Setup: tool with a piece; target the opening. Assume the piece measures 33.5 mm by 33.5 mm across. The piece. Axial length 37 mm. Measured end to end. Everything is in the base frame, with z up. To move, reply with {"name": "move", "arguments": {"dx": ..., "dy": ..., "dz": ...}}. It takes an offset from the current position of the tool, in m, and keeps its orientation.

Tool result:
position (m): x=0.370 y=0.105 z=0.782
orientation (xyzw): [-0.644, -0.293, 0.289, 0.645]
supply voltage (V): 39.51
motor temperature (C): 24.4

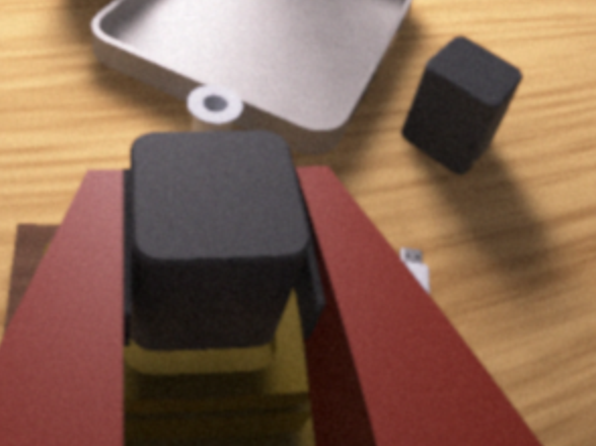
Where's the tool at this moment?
x=0.370 y=0.105 z=0.782
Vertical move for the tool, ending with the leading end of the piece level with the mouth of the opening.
{"name": "move", "arguments": {"dx": 0.000, "dy": 0.000, "dz": -0.008}}
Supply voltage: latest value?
39.51 V
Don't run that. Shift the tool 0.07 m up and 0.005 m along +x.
{"name": "move", "arguments": {"dx": 0.005, "dy": 0.000, "dz": 0.070}}
